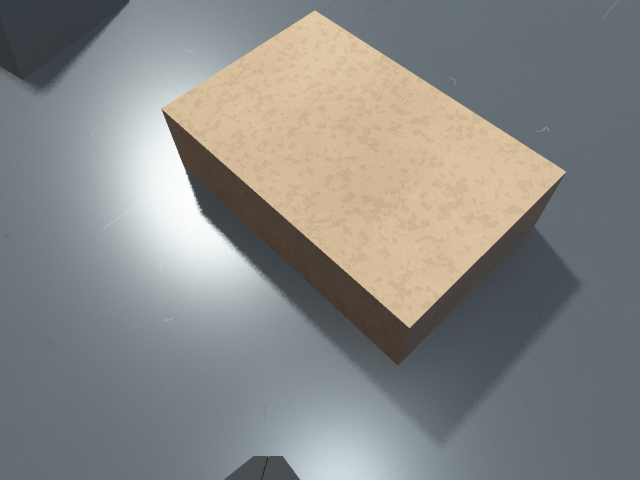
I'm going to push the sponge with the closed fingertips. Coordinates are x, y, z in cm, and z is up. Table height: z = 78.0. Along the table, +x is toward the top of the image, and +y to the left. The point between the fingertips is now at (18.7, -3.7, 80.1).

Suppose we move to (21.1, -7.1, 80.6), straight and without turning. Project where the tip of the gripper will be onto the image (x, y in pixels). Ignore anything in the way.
(419, 358)

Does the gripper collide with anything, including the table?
No

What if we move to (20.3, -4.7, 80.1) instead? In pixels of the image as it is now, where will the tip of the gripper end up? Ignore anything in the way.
(315, 401)

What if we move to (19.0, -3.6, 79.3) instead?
(273, 465)

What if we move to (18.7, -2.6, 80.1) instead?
(221, 474)

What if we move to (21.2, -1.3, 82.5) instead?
(148, 326)
